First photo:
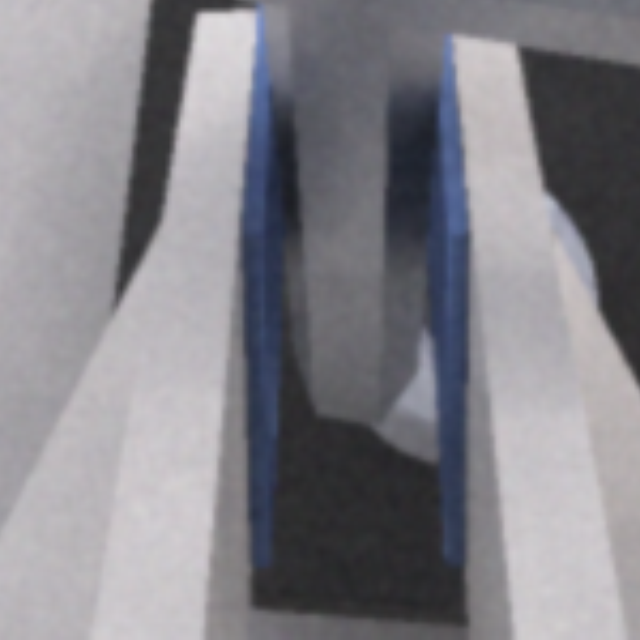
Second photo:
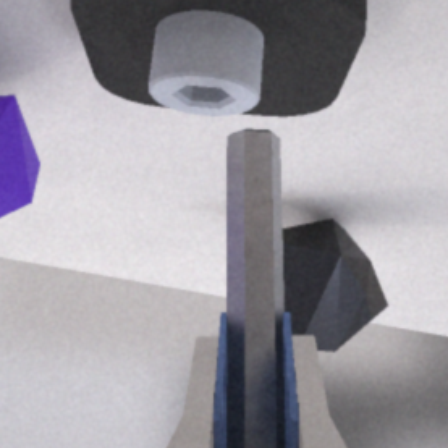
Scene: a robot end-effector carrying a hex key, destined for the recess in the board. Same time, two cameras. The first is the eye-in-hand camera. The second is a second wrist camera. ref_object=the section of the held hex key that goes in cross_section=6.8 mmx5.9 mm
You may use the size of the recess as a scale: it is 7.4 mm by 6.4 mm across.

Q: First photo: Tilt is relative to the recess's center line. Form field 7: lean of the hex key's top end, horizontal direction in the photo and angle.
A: Left, 4°
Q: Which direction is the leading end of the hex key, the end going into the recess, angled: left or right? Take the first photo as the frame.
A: right
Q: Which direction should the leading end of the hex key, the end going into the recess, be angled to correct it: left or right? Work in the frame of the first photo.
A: left
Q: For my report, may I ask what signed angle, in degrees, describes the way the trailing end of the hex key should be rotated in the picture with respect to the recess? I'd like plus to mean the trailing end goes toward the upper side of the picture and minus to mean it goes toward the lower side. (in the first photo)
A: -4°
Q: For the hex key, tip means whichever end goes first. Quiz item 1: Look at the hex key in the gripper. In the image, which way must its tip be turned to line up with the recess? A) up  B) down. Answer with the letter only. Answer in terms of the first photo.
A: A
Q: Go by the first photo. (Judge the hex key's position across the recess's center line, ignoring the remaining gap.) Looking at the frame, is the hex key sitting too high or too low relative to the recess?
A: Too low
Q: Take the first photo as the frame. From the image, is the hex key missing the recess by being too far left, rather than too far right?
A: Yes
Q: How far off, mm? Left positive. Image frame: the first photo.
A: 7.2 mm
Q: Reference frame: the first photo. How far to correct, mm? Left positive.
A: -7.2 mm
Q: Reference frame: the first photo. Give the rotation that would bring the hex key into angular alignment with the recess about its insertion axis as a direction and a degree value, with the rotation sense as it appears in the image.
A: anticlockwise 6 deg
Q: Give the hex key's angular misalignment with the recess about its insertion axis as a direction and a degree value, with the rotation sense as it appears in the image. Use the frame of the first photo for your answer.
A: clockwise 6 deg
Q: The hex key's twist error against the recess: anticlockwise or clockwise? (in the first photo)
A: The twist error is clockwise.
